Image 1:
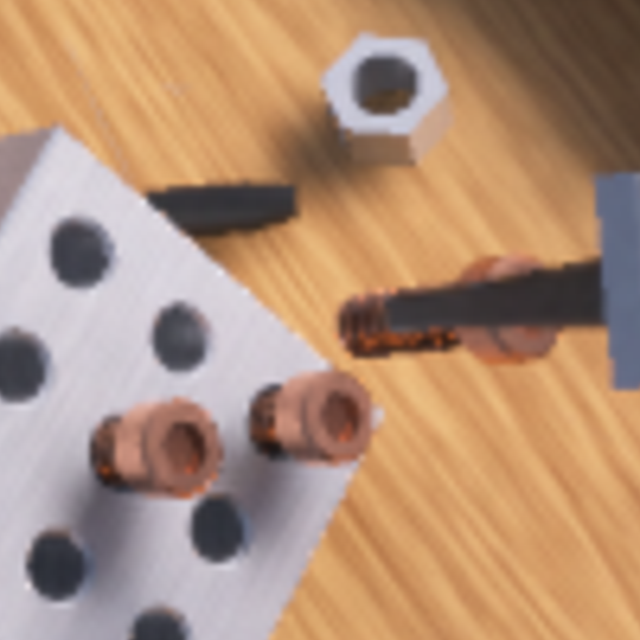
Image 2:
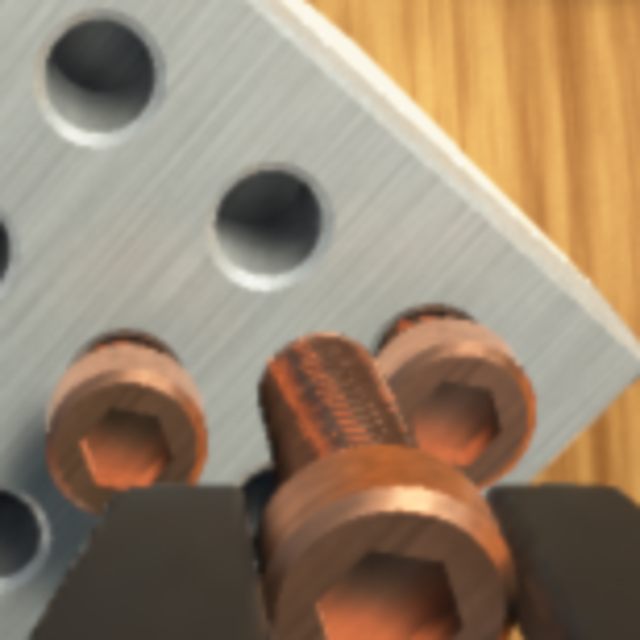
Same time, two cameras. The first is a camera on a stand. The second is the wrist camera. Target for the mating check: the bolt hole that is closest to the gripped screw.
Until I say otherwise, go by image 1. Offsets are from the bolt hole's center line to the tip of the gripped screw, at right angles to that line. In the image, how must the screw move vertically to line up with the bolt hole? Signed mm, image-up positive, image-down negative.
+0.7 mm

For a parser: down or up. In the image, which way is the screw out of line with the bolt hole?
down
